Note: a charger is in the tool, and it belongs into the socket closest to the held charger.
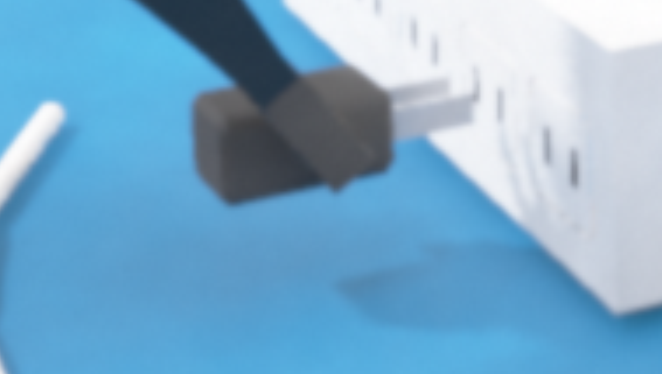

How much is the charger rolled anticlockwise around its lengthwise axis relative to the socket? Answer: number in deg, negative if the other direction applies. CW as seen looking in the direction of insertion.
3

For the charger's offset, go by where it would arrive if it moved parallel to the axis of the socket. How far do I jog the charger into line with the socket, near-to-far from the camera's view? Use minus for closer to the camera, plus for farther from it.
+6 mm

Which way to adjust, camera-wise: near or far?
Far.

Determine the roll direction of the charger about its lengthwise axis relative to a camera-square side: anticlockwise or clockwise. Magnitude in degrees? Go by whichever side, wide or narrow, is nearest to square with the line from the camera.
19 degrees clockwise

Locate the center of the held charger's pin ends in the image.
[462, 98]

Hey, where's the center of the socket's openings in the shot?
[488, 95]

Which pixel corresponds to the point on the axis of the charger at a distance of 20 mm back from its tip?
[362, 118]

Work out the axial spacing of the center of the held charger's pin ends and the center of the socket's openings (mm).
7

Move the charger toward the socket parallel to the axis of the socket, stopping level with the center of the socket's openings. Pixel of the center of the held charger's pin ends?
[498, 91]

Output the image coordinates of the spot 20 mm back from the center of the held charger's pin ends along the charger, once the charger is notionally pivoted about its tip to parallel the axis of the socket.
[362, 118]
